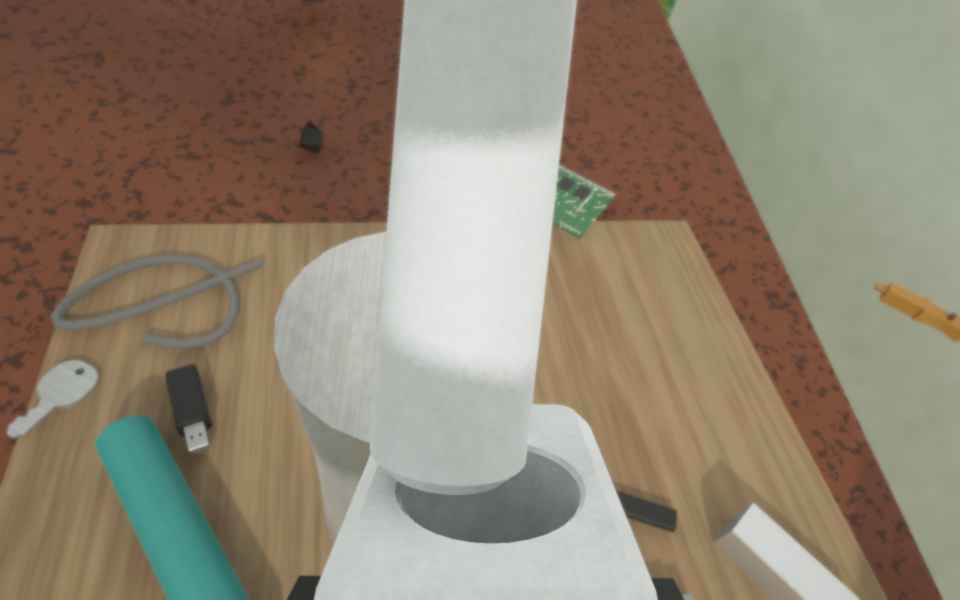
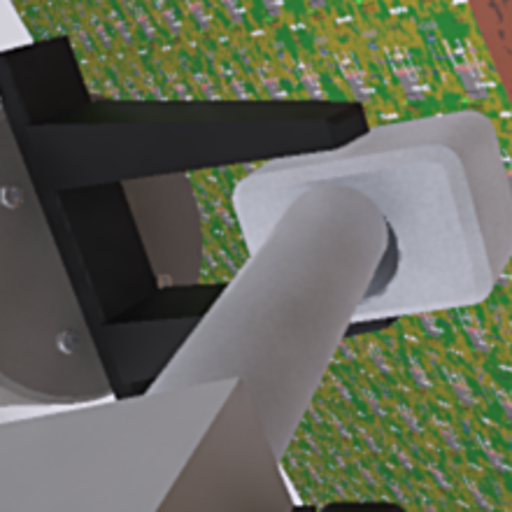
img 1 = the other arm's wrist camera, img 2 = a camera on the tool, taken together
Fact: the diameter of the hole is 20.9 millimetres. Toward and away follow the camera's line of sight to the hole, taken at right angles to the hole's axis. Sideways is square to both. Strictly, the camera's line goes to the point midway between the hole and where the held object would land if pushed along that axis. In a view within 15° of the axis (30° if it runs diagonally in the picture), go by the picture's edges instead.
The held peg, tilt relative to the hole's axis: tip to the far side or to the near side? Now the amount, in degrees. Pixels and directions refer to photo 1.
Near side, 5°
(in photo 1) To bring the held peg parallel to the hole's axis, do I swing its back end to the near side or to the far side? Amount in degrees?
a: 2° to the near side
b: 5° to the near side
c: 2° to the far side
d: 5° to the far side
b
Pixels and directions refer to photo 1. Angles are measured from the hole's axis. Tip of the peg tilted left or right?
Left
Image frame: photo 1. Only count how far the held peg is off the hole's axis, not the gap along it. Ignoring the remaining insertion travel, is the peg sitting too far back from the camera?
Yes.
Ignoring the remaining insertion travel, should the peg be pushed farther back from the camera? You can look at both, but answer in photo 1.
No.
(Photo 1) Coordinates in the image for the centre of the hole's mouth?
(490, 483)
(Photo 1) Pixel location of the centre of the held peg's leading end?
(447, 466)
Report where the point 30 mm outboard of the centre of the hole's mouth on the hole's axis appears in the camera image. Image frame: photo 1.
(491, 226)
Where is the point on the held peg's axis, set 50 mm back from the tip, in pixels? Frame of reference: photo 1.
(488, 28)
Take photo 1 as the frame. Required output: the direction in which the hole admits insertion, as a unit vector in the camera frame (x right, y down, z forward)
[0.00, 0.98, 0.21]
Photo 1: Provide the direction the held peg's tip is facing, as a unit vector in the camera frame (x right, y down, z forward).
[-0.10, 0.99, 0.12]
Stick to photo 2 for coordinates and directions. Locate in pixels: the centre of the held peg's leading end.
(339, 226)
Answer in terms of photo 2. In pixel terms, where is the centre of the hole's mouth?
(343, 250)
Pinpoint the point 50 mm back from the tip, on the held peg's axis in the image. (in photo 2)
(237, 389)
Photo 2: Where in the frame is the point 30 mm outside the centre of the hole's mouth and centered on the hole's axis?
(267, 326)
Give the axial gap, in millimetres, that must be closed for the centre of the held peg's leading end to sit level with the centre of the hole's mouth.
1 mm
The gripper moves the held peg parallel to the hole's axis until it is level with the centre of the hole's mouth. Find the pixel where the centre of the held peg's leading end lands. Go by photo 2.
(342, 223)
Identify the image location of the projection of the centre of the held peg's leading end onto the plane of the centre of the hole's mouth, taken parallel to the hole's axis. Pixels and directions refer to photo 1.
(447, 476)
